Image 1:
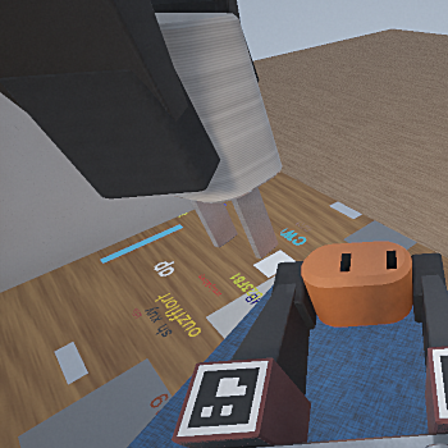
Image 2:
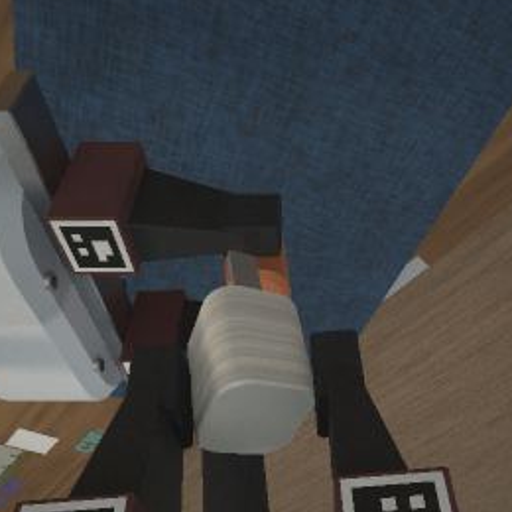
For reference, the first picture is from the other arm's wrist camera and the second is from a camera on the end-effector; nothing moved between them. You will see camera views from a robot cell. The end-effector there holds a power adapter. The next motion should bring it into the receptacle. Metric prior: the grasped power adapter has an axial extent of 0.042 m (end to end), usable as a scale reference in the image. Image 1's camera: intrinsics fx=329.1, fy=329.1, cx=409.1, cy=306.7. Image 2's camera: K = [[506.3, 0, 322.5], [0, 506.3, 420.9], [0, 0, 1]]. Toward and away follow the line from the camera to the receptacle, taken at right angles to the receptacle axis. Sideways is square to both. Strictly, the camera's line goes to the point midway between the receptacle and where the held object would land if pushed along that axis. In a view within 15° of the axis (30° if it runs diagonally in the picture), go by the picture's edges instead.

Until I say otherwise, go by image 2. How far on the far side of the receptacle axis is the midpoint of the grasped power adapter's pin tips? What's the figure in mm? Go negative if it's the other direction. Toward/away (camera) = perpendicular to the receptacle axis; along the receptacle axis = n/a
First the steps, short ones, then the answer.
Image 2: tip at x=232, y=275, receptacle at x=257, y=325
Image 1: tip at x=247, y=246, receptacle at x=368, y=260
Let g be the gap along the axis, d the offset away from image 2's camera, and s the offset to the right in image 2
s ≈ -5.8 mm
In image 2 it looks -12.0 mm out along the axis: 0.72 g + 0.69 d + 0.02 s = -12.0
In image 1 it looks -28.6 mm across the axis (right is positive): 0.98 d + 0.2 s = -28.6
Solving: g = 10.3 mm, d = -28.0 mm
Final answer: -28.0

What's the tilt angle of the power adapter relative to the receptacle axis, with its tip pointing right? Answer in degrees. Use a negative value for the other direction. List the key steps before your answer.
Tip at x=232, y=275
30 mm back along its center line: x=248, y=374
If it were straight, that would be at x=236, y=375
The difference has a component of 11.4 px right
At about 4.91 px/mm, that's 11.4 / 4.91 = 2.3 mm
Its back end leans asin(2.3 / 30) = 4° that way, so its tip points left
Final answer: -4

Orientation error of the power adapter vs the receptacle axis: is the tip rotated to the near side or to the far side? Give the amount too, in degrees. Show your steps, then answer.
Tip at x=232, y=275
30 mm back along its center line: x=248, y=374
If it were straight, that would be at x=236, y=375
The difference has a component of 0.4 px to the far side
At about 3.03 px/mm, that's 0.4 / 3.03 = 0.1 mm
Its back end leans asin(0.1 / 30) = 0° that way
Final answer: 0°

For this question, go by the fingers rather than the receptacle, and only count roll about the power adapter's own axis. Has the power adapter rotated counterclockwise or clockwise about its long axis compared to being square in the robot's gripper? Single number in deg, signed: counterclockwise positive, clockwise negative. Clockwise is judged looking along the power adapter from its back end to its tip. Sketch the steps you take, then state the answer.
Across its tip, its midline runs from x=219, y=272 to x=245, y=278
Square in the fingers, that would run from x=219, y=277 to x=245, y=273
So it's rolled about 28° clockwise
Final answer: -28

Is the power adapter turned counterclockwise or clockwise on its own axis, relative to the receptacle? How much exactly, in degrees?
Clockwise, 25°

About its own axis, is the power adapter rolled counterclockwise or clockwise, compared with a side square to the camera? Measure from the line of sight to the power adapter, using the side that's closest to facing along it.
Clockwise
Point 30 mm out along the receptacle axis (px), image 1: x=351, y=152
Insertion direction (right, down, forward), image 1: [0.03, 0.65, 0.76]
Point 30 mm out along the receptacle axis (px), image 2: x=264, y=409
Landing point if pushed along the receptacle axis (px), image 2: x=231, y=247
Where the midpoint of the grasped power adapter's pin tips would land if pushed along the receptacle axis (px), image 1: x=262, y=276
